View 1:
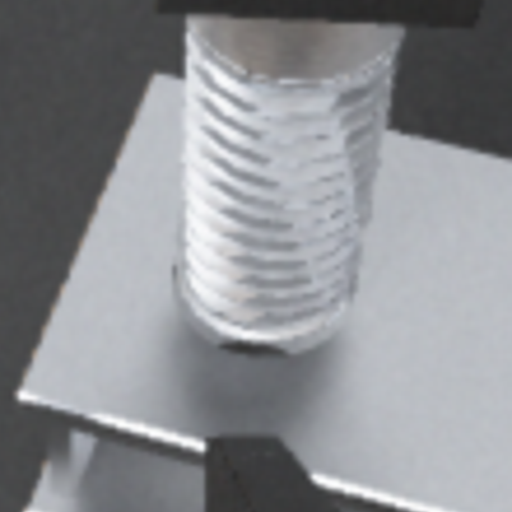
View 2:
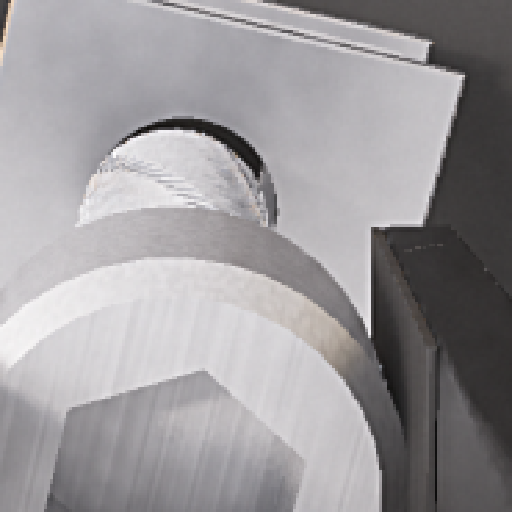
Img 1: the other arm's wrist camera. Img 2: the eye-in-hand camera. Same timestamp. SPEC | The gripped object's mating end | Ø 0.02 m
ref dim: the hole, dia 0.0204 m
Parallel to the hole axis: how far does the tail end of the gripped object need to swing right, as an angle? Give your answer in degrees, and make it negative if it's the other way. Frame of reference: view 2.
0.5
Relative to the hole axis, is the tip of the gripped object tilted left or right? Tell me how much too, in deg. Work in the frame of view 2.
right, 0.5°
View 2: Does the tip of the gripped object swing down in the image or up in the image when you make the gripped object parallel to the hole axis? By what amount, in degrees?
up, 0.8°
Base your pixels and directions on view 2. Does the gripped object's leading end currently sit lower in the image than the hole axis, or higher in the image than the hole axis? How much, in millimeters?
0 mm
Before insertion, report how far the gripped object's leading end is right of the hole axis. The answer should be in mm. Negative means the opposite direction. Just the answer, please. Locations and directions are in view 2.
-1
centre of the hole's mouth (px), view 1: (263, 281)
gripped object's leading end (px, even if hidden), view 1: (265, 272)
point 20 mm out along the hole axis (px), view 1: (279, 162)
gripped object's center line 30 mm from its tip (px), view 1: (288, 81)
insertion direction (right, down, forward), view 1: [0.02, 0.49, 0.87]
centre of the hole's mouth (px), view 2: (183, 210)
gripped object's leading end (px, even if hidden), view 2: (173, 217)
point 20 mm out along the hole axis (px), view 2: (186, 255)
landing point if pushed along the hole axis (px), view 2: (172, 210)
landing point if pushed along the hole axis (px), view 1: (262, 289)
